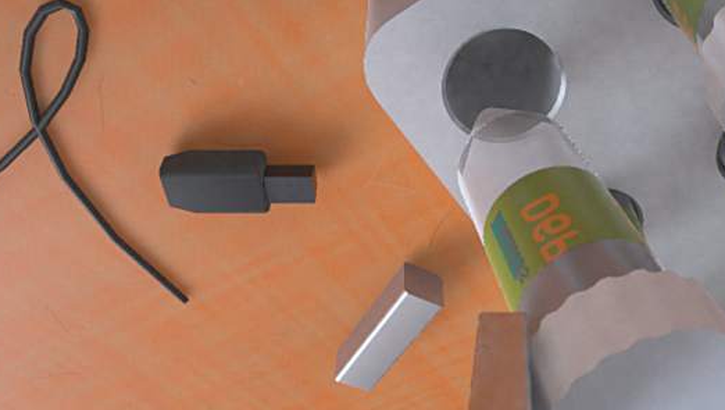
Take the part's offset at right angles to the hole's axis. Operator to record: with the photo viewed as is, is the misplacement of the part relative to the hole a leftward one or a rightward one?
Leftward
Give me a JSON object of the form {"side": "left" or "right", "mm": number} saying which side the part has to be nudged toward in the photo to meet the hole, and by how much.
{"side": "right", "mm": 3.9}
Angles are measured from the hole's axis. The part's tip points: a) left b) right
a
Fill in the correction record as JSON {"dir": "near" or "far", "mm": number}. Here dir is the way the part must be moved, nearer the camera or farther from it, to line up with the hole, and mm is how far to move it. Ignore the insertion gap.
{"dir": "near", "mm": 5.0}
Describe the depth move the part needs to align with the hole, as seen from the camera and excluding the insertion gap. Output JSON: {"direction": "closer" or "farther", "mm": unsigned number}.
{"direction": "closer", "mm": 5.0}
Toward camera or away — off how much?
5.0 mm away from the camera.
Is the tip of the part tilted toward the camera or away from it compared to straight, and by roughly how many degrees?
Away from the camera, 2°
